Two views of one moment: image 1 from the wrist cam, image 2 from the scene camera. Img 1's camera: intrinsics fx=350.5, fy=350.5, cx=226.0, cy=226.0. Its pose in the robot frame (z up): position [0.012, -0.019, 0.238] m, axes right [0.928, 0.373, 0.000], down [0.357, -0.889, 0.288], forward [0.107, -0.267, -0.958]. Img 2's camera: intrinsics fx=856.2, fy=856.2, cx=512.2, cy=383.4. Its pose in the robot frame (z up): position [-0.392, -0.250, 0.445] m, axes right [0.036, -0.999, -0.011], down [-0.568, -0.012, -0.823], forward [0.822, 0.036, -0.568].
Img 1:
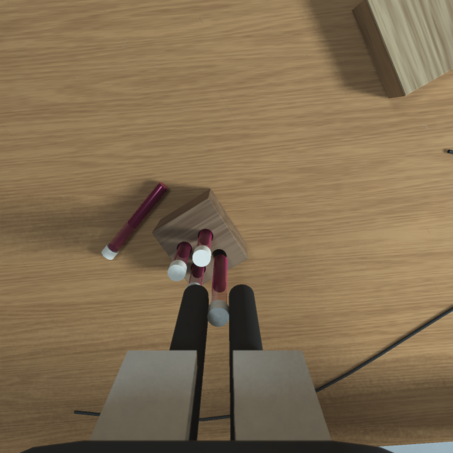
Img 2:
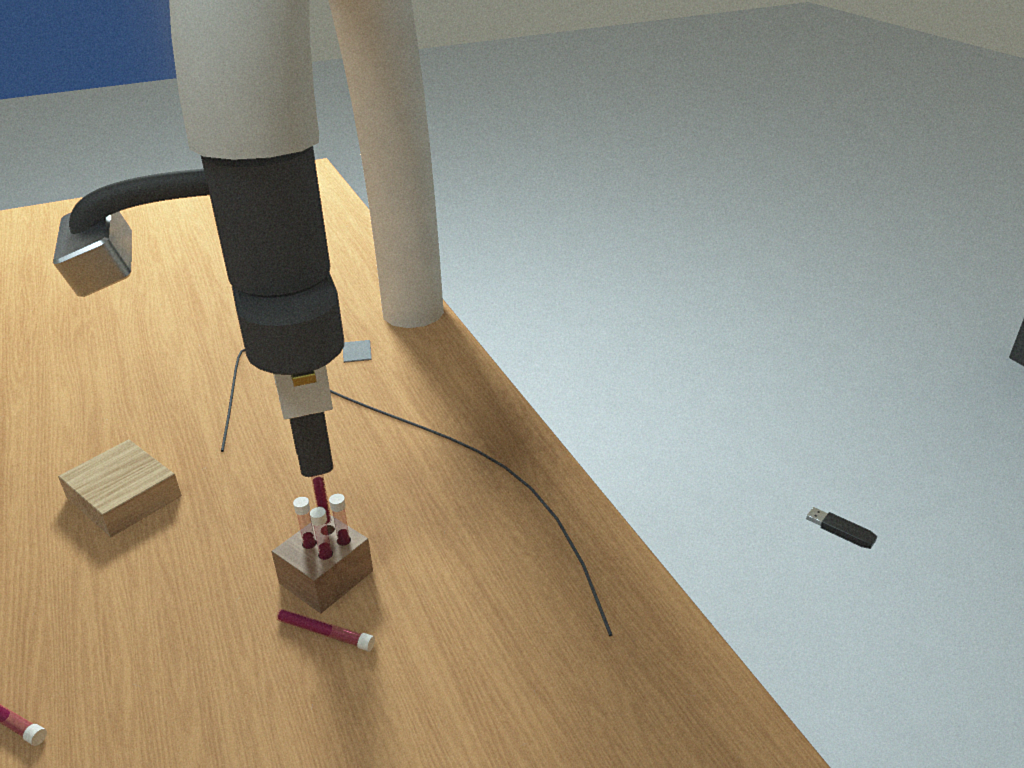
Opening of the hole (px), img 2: (327,530)
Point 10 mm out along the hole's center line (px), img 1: (218,262)
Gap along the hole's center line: 7.0 mm
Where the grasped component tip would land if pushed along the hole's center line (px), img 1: (220,255)
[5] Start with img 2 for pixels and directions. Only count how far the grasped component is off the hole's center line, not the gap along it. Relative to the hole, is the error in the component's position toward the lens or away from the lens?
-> Away from the lens
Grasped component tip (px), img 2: (325,521)
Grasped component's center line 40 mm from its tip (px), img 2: (317,478)
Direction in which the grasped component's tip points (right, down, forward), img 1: [0.00, -0.29, 0.96]
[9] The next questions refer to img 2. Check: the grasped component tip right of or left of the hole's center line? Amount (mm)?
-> Left, 0.3 mm
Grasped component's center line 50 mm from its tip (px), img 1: (219,296)
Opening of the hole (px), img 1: (219,256)
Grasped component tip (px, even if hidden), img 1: (220,259)
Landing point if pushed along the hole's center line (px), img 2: (326,529)
